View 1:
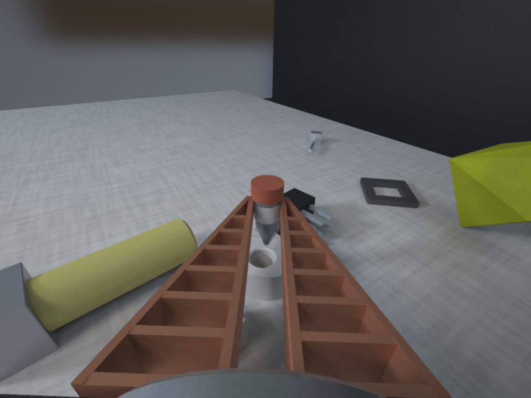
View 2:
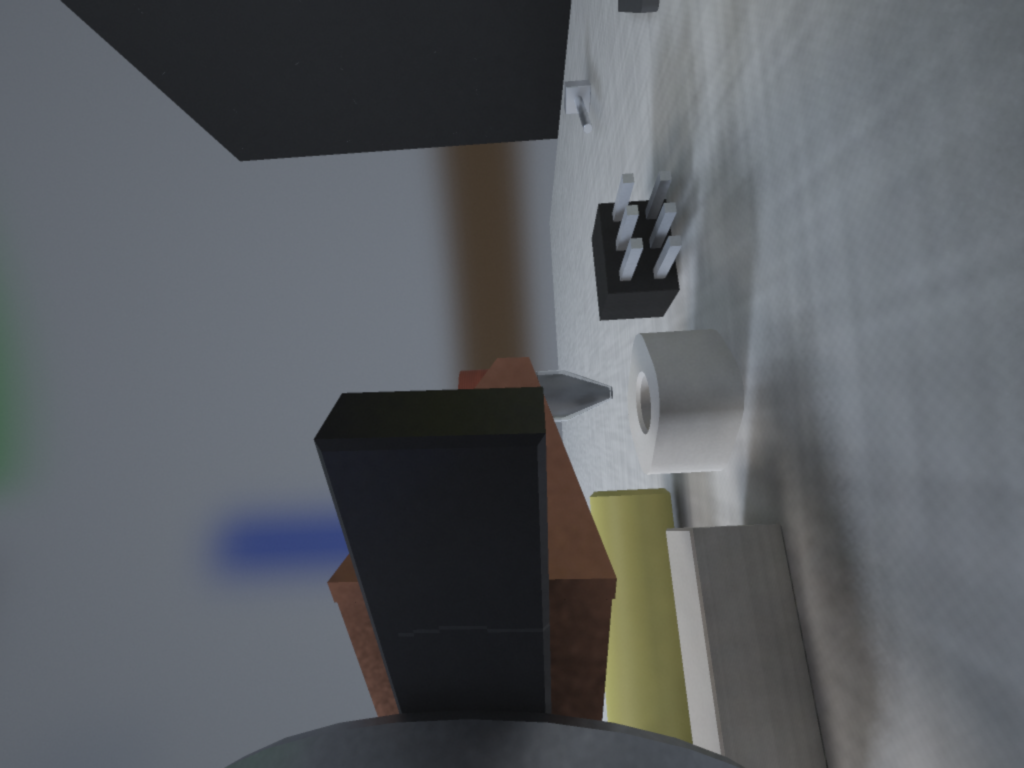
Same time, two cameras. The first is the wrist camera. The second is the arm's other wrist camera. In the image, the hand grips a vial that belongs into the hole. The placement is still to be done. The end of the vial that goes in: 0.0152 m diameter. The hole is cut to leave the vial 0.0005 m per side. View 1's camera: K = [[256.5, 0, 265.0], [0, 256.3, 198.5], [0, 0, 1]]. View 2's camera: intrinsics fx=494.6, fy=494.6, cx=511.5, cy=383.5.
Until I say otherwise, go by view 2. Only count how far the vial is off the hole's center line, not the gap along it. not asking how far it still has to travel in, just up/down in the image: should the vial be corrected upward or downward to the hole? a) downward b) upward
a
